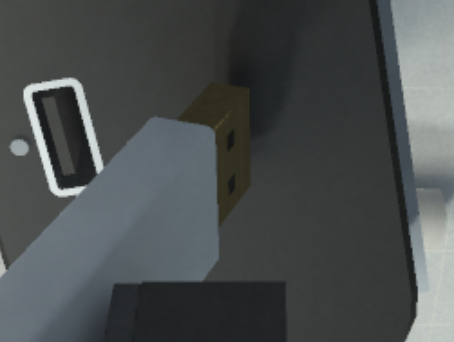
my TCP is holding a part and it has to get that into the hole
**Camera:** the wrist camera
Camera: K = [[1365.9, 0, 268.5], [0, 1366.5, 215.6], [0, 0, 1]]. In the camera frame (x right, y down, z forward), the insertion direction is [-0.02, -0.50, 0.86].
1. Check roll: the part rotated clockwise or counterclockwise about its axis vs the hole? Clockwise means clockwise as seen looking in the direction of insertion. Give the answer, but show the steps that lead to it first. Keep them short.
Across its tip, its midline runs from [212, 130] to [251, 137]
Matched to the hole, that would run from [212, 134] to [250, 134]
So it's rolled about 10° clockwise
So: Clockwise

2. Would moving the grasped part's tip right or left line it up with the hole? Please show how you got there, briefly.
Tip at [231, 134], hole at [65, 138]
Gap along the axis ≈ 3.0 mm
Pushed straight in, it lands at [231, 121]
Its miss has a component of 162.3 px right
Scale that way ≈ 9.2 px/mm
Offset = 162.3 / 9.2 = 17.6 mm
So: Left

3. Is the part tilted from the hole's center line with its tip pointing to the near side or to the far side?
Near side

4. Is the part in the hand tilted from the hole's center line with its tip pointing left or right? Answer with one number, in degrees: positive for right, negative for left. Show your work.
Tip at [231, 134]
30 mm back along its center line: [106, 285]
If it were straight, that would be at [230, 287]
The difference has a component of 121.8 px left
At about 11.27 px/mm, that's 121.8 / 11.27 = 10.8 mm
Its rear end leans asin(10.8 / 30) = 21° that way, so its tip points right
So: 21

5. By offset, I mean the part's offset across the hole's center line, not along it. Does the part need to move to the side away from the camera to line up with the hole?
Yes

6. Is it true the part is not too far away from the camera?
Yes

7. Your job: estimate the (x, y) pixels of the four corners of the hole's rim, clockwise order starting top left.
[30, 92], [73, 84], [100, 183], [58, 190]

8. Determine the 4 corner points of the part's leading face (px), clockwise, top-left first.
[210, 80], [250, 87], [251, 186], [213, 179]

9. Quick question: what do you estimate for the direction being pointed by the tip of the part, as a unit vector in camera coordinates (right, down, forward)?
[0.35, -0.50, 0.79]

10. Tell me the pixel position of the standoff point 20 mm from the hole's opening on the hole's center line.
[43, 232]

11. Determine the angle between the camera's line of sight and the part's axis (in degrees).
36

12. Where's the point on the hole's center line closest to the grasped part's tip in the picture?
[62, 151]

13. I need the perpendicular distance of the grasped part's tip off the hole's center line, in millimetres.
18.2

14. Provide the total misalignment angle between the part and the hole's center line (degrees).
22
